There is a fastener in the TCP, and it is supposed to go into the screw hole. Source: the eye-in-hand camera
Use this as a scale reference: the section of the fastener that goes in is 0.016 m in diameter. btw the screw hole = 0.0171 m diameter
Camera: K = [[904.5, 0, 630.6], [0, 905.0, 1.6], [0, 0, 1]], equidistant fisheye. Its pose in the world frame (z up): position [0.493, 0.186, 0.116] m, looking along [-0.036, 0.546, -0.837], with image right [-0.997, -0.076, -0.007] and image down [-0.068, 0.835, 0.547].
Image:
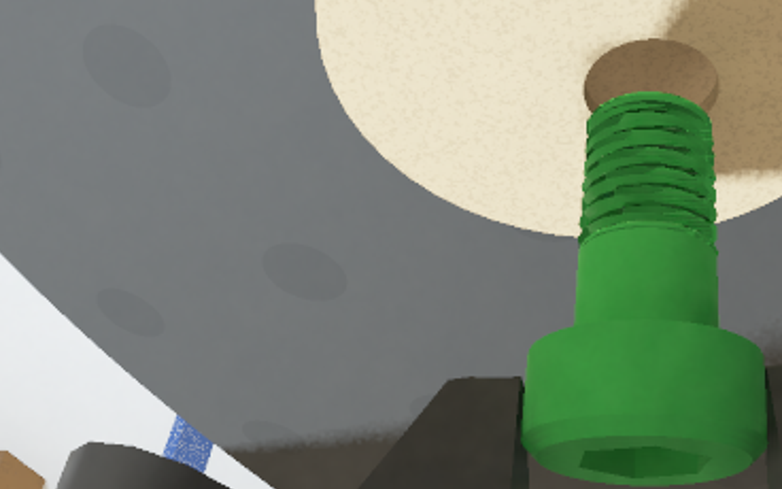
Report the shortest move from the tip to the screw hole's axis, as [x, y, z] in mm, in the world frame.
[-0.2, -2.4, 0.2]

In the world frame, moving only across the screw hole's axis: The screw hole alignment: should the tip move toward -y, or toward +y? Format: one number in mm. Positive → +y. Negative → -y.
-2

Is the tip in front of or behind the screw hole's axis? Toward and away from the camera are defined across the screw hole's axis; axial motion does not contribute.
Behind

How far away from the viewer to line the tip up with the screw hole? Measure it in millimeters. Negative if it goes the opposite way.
-2

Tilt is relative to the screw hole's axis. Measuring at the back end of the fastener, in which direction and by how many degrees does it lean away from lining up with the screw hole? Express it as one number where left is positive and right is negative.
+4°

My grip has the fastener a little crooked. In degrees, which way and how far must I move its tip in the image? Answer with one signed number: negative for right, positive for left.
4°

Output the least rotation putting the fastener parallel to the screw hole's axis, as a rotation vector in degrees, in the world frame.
[9, -2, 1]

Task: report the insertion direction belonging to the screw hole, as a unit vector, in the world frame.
[0.04, -0.09, -1.00]

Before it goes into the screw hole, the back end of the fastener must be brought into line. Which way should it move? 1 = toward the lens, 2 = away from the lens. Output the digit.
1

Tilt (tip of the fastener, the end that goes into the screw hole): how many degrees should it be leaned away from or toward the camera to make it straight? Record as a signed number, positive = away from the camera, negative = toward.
8°

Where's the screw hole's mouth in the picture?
(651, 90)

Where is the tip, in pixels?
(649, 126)

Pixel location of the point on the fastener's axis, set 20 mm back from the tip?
(647, 273)

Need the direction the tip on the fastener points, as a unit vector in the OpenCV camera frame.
[0.02, -0.73, 0.68]

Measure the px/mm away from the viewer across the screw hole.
5.8

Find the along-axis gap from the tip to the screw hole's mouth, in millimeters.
4

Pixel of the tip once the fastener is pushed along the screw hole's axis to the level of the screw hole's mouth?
(648, 103)
